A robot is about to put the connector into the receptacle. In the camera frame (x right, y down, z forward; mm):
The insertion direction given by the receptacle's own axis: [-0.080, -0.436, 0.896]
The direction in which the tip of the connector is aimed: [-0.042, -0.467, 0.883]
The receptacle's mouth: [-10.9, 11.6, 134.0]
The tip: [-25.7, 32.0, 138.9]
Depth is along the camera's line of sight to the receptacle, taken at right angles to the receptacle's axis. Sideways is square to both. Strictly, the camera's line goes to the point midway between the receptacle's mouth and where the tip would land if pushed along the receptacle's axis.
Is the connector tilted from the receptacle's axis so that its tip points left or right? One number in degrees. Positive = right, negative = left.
2
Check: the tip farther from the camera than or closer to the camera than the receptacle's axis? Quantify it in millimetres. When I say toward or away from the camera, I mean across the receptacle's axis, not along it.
22.1 mm farther
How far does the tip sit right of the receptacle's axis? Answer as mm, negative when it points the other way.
-12.7
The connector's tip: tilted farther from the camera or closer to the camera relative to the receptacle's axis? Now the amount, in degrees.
2 degrees closer
